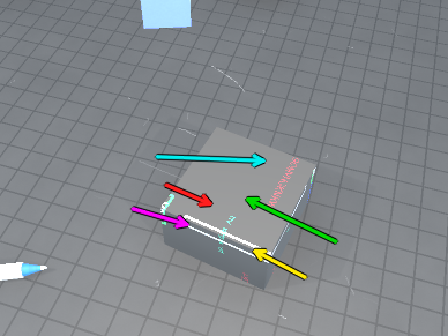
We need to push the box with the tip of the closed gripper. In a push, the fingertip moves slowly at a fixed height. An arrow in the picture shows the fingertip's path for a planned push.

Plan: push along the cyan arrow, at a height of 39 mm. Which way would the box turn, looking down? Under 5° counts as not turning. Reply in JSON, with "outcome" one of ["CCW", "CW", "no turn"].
{"outcome": "CW"}
